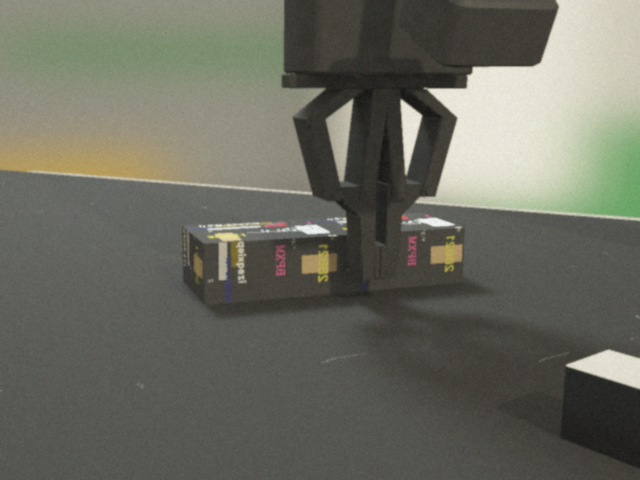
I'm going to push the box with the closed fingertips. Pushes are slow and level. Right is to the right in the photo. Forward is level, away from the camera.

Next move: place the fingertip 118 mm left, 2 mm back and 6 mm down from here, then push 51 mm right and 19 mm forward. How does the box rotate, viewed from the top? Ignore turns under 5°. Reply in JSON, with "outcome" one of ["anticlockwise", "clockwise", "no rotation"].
{"outcome": "no rotation"}
